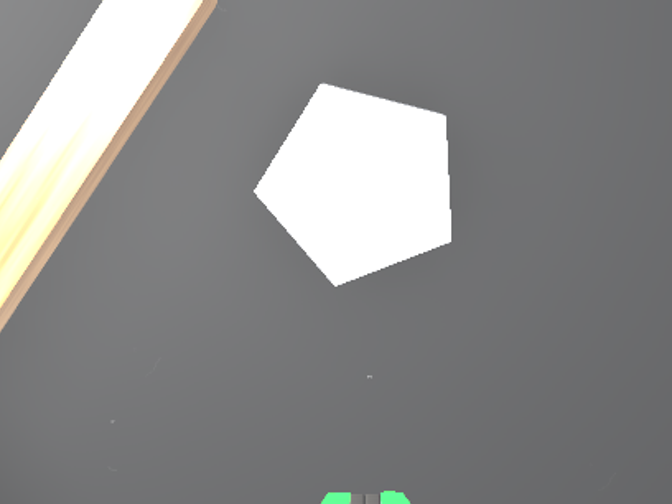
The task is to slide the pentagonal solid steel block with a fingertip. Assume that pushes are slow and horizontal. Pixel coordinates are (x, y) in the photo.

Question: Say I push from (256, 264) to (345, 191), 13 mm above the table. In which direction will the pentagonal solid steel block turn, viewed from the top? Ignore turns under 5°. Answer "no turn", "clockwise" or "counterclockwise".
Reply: no turn
